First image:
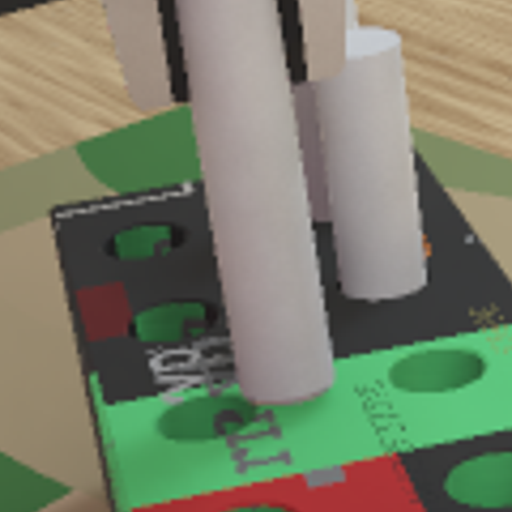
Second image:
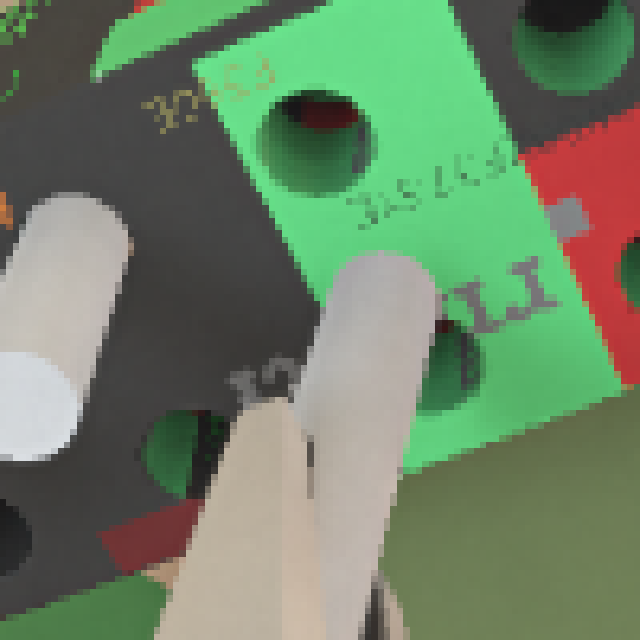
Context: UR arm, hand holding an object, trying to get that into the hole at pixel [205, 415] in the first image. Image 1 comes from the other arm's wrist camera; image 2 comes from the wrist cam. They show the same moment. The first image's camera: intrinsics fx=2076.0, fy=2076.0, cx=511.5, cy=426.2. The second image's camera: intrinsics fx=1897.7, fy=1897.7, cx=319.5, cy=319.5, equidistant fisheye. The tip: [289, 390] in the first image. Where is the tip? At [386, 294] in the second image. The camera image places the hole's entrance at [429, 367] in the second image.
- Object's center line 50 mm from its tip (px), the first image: [227, 20]
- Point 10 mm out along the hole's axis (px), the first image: [194, 348]
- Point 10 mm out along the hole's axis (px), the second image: [429, 409]
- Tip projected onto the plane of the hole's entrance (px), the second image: [386, 290]
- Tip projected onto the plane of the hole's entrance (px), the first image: [289, 396]
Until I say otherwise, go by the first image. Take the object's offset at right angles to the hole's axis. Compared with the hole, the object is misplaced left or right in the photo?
Right
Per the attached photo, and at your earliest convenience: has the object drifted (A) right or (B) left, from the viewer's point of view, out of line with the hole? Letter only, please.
A
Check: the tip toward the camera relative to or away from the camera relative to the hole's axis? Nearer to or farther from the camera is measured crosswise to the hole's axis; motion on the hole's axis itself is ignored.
Away
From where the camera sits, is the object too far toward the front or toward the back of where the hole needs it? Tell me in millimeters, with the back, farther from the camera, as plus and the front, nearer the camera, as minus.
+1 mm
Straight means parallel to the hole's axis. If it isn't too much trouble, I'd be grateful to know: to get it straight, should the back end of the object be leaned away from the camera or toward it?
Toward
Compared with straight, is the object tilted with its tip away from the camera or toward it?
It's tilted with its tip toward the camera.
